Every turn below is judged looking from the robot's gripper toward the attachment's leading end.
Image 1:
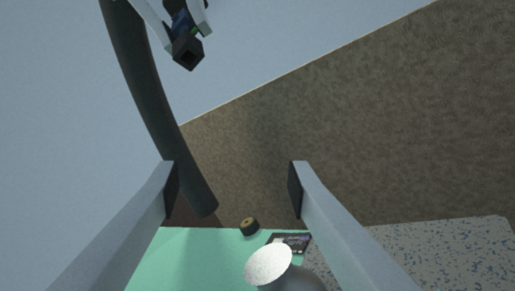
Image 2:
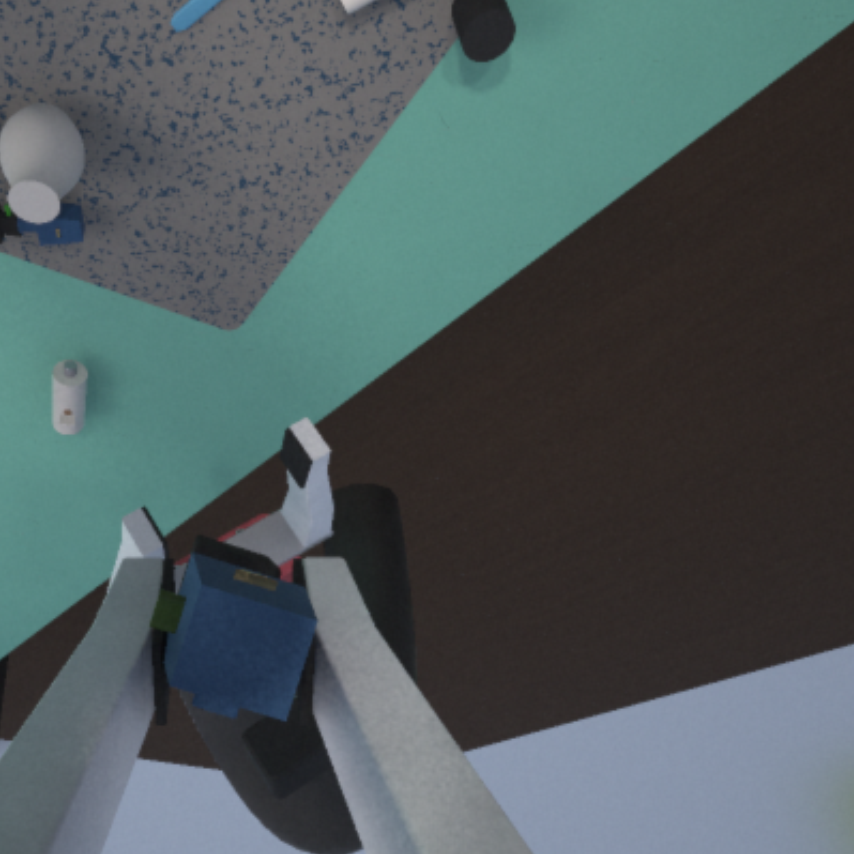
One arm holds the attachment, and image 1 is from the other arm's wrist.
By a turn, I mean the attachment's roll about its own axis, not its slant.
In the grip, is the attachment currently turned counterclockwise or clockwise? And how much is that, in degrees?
18° clockwise
